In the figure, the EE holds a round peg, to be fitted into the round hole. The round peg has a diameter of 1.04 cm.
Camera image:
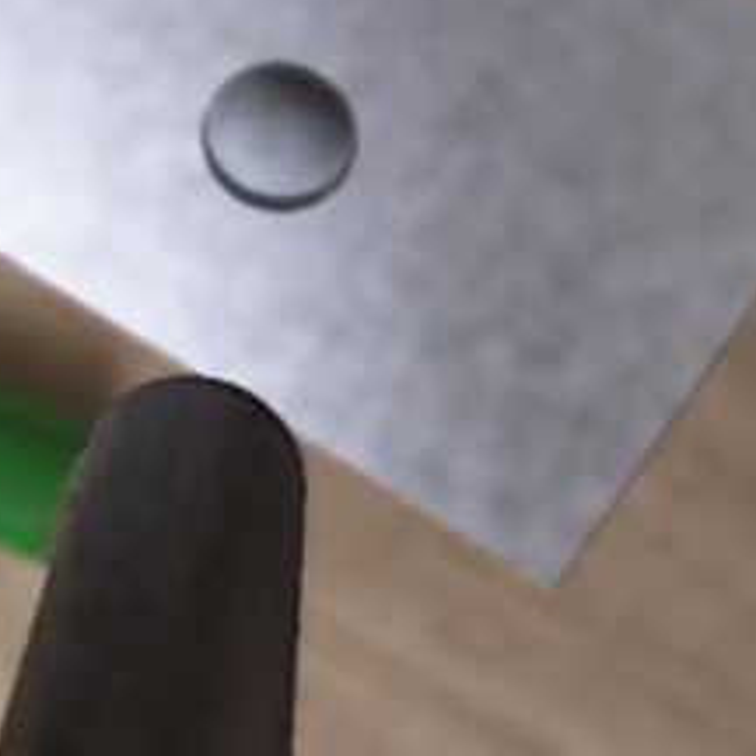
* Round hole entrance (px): (278, 138)
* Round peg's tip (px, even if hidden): (195, 472)
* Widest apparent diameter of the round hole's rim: 157 px
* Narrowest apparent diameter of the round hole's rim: 150 px
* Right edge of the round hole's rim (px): (356, 152)
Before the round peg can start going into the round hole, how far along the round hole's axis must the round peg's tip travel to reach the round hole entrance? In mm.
Can't tell exactly when looking along the axis: probably 44 to 60 mm. A look from the side would settle it.
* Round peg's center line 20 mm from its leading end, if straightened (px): (153, 682)
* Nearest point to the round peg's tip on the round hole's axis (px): (232, 416)
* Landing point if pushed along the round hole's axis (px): (253, 176)
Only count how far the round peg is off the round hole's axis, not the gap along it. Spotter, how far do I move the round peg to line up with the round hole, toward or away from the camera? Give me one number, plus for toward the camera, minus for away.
+3 mm
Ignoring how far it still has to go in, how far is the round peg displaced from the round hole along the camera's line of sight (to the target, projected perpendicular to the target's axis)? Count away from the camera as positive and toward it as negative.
+3 mm
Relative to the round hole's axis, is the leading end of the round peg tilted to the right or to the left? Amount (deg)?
0 degrees
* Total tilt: 1 degree
